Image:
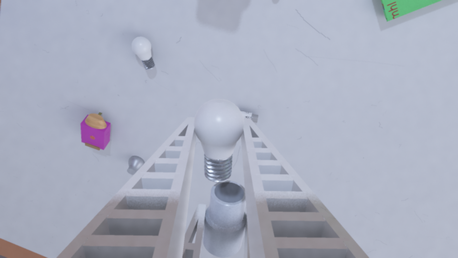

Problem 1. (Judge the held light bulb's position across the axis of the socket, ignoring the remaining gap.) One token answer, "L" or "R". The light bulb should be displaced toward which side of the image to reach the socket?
R
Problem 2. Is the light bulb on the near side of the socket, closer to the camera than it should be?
No
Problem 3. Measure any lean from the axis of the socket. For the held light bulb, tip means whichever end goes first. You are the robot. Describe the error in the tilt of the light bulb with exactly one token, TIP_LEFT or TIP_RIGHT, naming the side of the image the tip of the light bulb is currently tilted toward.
TIP_RIGHT
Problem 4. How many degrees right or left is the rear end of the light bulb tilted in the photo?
4° left.
